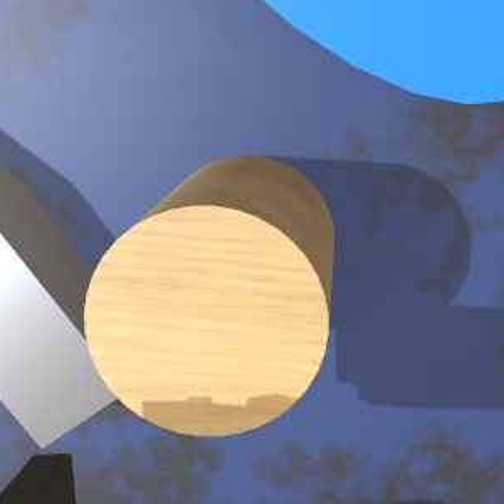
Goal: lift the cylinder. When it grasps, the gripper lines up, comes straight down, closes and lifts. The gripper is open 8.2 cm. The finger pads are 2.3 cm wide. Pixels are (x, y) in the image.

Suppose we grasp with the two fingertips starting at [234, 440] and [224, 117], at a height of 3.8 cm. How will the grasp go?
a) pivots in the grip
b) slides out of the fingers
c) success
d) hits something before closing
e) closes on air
c
